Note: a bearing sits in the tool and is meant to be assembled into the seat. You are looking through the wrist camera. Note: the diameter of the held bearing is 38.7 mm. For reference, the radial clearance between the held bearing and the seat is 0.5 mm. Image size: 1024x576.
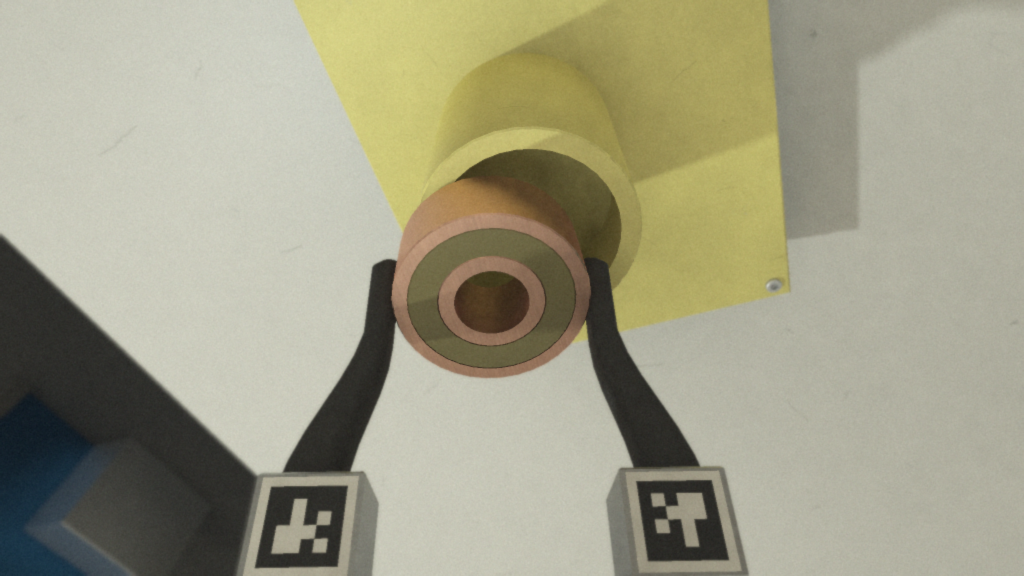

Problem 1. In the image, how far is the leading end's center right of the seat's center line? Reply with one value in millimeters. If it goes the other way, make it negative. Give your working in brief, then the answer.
Leading end at (489, 259), seat at (528, 236)
Gap along the axis ≈ 1.4 mm
Pushed straight in, it lands at (489, 255)
Its miss has a component of 38.4 px left
Scale that way ≈ 4.63 px/mm
Offset = 38.4 / 4.63 = 8.3 mm
Answer: -8.3
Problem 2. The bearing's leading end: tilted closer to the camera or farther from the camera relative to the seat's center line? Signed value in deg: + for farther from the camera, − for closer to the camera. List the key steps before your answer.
Leading end at (489, 259)
10 mm back along its center line: (490, 283)
If it were straight, that would be at (488, 285)
The difference has a component of 1.4 px closer to the camera
At about 4.04 px/mm, that's 1.4 / 4.04 = 0.3 mm
Its back end leans asin(0.3 / 10) = 2° that way, so its leading end points farther from the camera
Answer: 2
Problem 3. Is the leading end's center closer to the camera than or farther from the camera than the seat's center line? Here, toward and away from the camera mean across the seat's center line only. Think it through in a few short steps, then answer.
Leading end at (489, 259), seat at (528, 236)
Gap along the axis ≈ 1.4 mm
Pushed straight in, it lands at (489, 255)
Its miss has a component of 19.5 px farther from the camera
Scale that way ≈ 3.97 px/mm
Offset = 19.5 / 3.97 = 4.9 mm
Answer: farther
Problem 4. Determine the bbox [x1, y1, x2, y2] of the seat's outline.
[435, 149, 621, 310]
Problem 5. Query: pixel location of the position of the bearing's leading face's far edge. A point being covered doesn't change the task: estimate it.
(490, 330)
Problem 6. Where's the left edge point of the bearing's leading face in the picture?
(399, 261)
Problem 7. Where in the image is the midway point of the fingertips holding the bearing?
(490, 266)
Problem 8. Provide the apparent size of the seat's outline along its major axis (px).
186 px
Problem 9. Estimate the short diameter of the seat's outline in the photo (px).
160 px
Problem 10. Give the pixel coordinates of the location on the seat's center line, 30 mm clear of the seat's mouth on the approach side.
(531, 322)
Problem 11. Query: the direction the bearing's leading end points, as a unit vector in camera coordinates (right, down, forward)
[-0.04, -0.54, 0.84]
